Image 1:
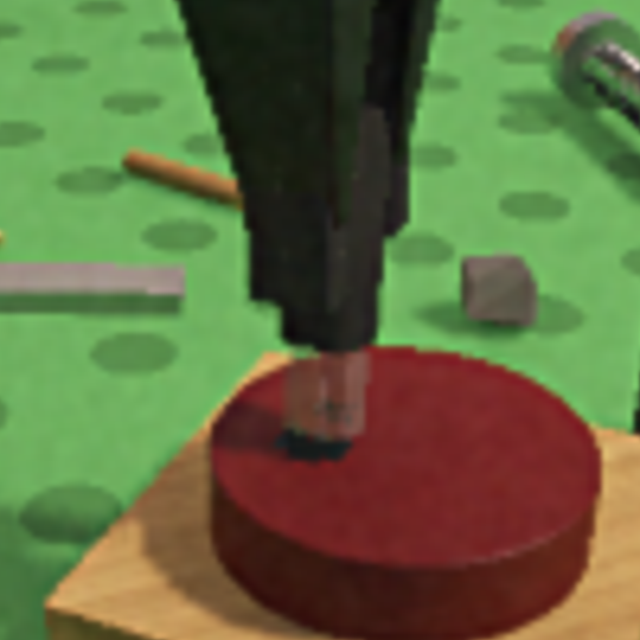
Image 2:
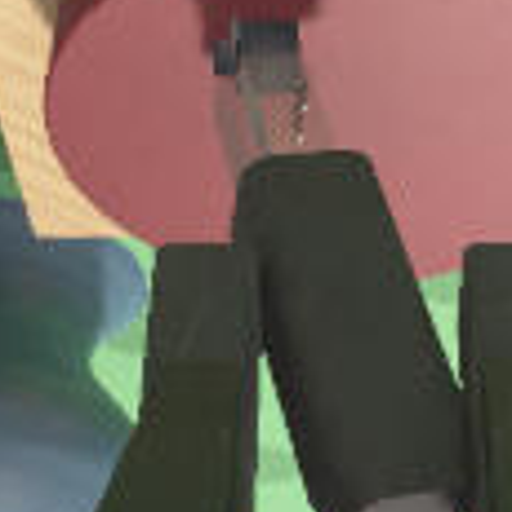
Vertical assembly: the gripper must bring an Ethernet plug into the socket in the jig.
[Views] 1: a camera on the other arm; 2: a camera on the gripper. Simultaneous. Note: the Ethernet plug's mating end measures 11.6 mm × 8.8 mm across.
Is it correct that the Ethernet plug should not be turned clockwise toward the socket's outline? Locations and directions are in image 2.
Yes

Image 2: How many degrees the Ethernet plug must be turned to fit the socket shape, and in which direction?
11° counterclockwise

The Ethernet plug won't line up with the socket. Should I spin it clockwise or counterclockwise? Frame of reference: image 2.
Spin it 11° counterclockwise.

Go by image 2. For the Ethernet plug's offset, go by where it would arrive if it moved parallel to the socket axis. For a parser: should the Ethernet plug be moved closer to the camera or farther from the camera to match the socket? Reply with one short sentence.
It should be moved closer to the camera.

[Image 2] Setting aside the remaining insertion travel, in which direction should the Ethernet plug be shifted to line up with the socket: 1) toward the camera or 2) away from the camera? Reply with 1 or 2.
1

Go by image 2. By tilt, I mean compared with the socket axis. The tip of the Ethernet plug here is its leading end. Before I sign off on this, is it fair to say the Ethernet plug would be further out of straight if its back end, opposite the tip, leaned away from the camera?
No

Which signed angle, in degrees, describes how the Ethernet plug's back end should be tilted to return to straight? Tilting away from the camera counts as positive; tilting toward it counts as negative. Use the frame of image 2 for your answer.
+6°

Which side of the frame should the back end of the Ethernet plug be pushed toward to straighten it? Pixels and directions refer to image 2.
Left

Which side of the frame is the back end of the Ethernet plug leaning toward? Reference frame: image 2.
Right

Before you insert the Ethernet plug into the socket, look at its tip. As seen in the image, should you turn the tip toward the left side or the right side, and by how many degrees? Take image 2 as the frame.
The right side, 15 degrees
